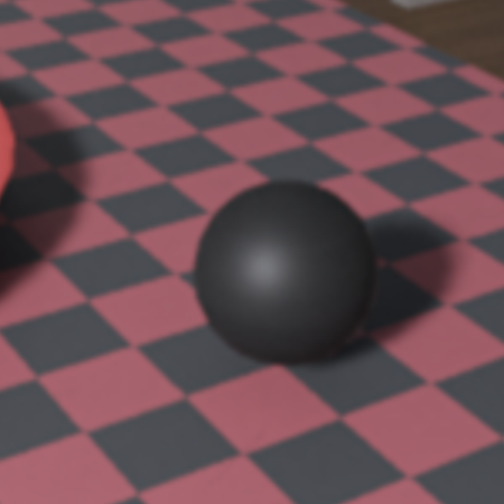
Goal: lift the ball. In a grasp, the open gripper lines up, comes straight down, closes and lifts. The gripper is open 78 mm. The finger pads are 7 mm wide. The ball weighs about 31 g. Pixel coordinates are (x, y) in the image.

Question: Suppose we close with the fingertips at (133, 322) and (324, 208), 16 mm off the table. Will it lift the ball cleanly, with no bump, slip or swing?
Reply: No.
